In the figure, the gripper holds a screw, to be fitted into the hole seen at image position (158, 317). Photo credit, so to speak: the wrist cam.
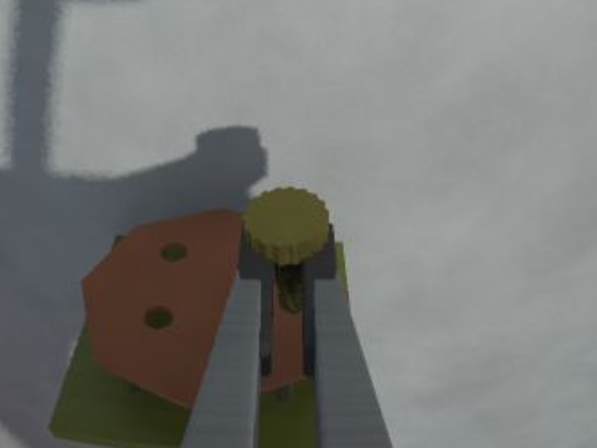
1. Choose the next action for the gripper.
Swing the screw's tail end 4° right and 4° to the far side, pivoting on its tip. Shift the screw 36 mm left and 7 mm to the far side. Then slide it straight in.

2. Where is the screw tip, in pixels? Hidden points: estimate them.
(293, 302)

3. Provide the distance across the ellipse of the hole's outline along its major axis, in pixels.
30

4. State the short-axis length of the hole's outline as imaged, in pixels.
23

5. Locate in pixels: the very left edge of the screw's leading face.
(279, 304)

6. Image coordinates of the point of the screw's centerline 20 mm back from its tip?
(288, 253)

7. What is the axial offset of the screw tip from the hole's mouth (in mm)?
10

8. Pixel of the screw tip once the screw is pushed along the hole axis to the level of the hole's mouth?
(293, 325)

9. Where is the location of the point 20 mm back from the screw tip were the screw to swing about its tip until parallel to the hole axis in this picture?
(294, 249)

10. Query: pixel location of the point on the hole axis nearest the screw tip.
(152, 294)
